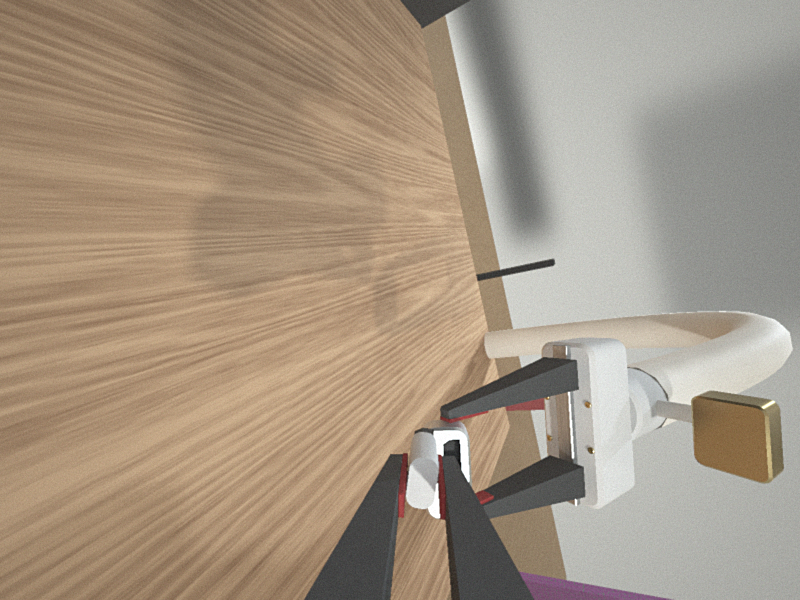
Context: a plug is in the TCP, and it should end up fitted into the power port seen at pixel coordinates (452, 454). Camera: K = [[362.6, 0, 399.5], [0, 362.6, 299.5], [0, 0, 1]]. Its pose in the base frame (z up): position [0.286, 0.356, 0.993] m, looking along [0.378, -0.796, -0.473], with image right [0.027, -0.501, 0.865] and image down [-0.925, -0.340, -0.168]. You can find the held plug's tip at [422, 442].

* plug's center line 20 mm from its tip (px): [422, 461]
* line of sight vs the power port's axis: 22°
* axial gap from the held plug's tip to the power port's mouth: 17.6 mm
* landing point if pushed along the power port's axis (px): [422, 431]

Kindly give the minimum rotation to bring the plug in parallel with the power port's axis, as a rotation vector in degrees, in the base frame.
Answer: [0, 2, -4]

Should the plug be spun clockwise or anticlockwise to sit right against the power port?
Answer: anticlockwise

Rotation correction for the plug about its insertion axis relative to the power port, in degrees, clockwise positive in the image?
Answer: -10

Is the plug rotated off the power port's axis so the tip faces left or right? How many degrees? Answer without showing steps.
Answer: 1° right

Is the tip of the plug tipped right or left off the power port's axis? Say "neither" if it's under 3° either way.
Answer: neither

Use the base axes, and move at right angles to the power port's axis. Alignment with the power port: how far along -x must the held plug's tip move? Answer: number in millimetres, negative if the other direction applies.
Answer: +11.6

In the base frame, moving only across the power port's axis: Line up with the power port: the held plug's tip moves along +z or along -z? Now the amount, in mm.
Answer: 13.1 mm +z

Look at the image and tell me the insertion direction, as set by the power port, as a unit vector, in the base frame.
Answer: [0.35, -0.83, -0.42]

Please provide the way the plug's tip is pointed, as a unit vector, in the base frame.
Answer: [0.43, -0.81, -0.41]

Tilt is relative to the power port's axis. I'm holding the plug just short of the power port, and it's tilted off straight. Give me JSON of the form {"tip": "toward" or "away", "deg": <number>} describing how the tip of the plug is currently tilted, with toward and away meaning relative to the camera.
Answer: {"tip": "toward", "deg": 5}

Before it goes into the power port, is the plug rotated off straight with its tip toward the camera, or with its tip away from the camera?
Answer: It's rotated with its tip toward the camera.

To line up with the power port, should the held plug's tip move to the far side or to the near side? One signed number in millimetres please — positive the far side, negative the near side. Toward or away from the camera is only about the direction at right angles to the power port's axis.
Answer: +14.3

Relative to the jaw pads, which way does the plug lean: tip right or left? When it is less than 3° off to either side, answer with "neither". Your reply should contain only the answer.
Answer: neither

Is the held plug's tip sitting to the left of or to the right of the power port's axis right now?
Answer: left

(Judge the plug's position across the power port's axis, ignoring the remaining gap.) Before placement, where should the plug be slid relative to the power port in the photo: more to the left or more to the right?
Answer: It should be slid more to the right.
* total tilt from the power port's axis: 5°
